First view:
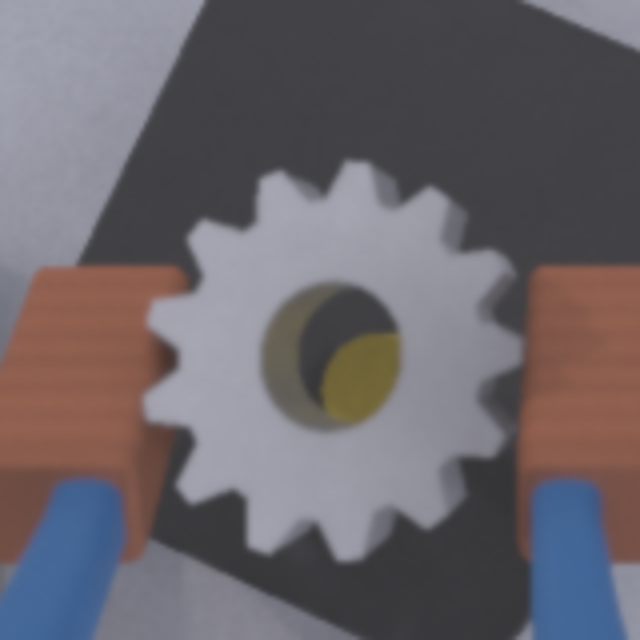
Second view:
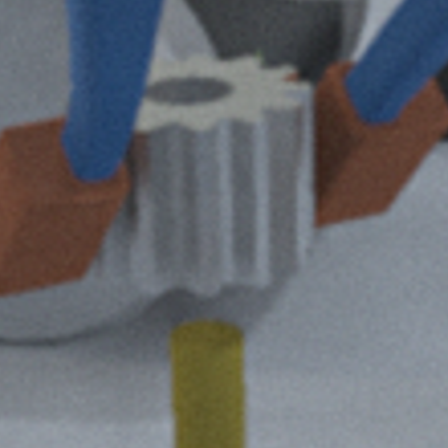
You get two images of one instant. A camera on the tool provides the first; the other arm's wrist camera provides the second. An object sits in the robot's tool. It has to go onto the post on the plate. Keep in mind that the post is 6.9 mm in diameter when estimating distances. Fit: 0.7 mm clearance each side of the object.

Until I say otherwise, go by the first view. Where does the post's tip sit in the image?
(373,388)
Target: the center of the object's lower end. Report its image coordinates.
(361,354)
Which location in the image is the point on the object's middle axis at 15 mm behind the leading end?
(331,355)
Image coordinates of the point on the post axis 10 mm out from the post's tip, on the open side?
(356,392)
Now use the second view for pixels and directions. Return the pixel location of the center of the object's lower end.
(192,249)
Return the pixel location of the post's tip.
(206,335)
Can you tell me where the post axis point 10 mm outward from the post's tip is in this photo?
(203,234)
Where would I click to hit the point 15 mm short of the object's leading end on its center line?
(187,92)
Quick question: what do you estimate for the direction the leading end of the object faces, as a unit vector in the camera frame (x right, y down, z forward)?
[0.06, 0.93, 0.37]
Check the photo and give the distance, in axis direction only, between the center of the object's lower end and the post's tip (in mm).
7.7 mm
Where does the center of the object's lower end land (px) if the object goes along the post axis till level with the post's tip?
(195,326)
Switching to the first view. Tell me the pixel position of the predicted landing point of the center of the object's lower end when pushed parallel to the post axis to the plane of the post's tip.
(375,352)
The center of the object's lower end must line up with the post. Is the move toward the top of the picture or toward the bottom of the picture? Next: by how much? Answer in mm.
down, 2.3 mm
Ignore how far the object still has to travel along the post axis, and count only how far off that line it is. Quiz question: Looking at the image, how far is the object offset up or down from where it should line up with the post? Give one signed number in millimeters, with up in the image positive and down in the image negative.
+2.3 mm
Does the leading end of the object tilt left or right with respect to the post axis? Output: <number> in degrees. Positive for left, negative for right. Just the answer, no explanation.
0
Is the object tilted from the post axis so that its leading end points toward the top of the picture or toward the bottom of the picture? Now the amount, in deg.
0°
